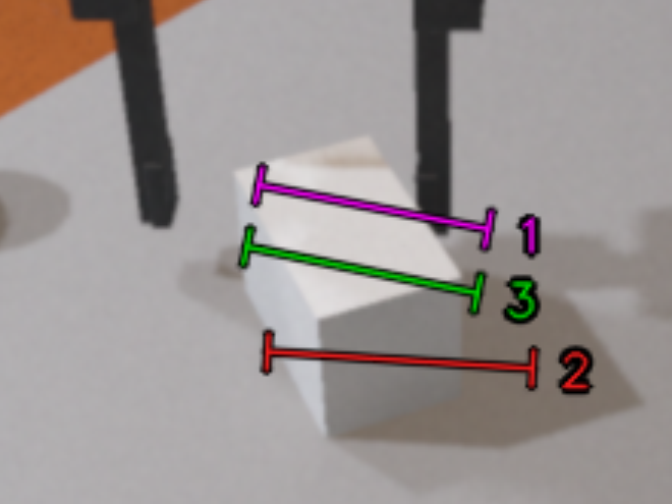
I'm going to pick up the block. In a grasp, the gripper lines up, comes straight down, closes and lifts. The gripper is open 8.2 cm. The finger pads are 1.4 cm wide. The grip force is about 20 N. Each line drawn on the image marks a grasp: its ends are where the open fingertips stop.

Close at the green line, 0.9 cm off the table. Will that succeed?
No.
